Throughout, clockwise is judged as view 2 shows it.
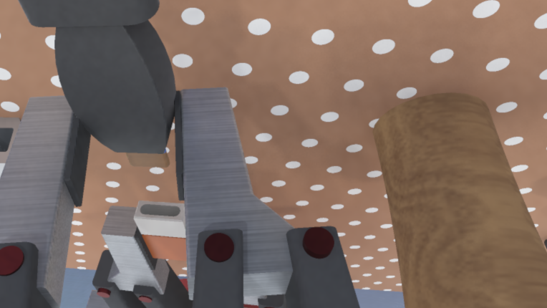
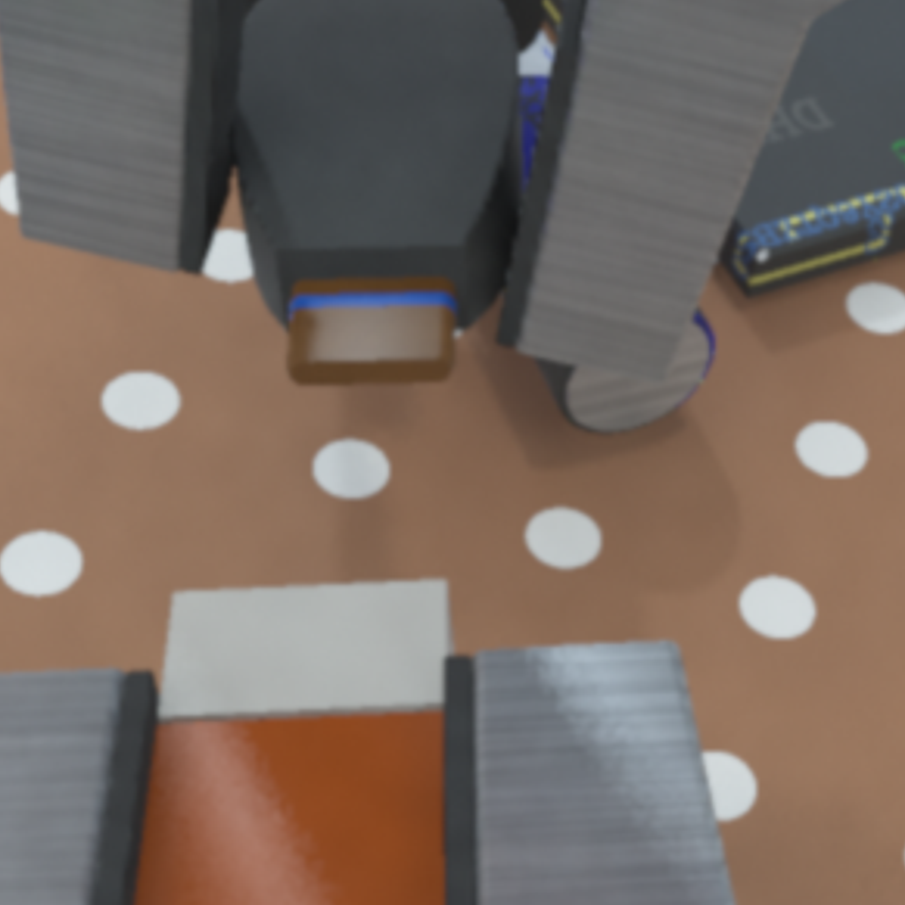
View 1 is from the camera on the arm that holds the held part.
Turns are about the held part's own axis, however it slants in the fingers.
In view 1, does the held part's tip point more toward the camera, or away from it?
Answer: away
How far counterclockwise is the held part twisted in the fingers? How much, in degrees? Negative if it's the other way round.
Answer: 12
